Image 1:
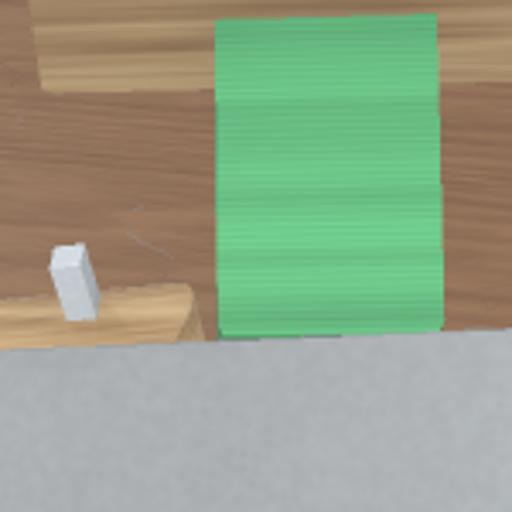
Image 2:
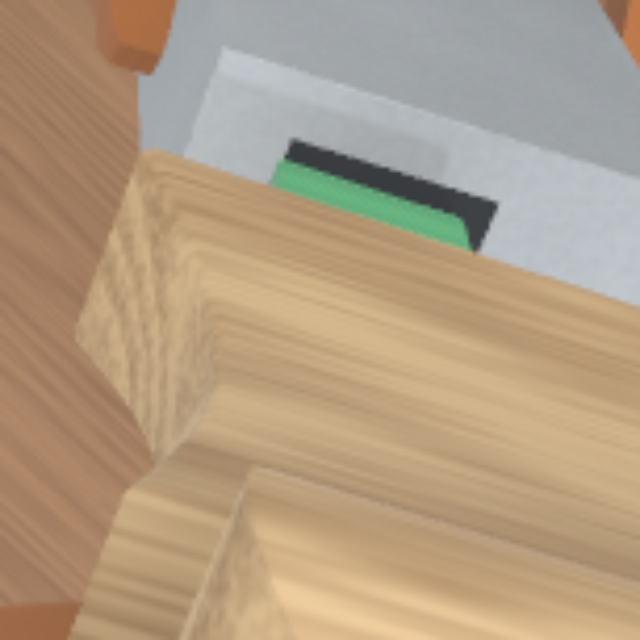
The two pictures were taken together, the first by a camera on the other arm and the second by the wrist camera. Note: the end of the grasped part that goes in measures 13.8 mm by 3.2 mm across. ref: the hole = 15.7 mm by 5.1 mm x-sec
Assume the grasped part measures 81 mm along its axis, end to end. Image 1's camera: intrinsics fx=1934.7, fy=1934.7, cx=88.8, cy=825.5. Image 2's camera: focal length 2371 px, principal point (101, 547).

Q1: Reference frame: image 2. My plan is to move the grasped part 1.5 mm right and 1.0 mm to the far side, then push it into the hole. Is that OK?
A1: Yes. It's already straight, so go ahead.
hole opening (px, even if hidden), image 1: (301, 377)
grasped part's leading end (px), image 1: (329, 344)
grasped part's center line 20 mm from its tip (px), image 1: (324, 40)
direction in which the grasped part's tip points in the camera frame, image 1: [0.00, 0.99, -0.13]
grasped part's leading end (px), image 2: (362, 207)
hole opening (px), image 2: (383, 203)
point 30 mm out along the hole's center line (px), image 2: (436, 391)
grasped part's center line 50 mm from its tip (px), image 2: (426, 579)
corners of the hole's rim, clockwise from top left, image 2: (292, 138), (499, 203), (472, 266), (267, 203)
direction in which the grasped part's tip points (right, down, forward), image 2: [0.03, -0.51, 0.86]
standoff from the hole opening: 2.1 mm
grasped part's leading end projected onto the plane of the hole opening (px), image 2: (359, 196)
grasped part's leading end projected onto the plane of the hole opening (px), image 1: (330, 376)
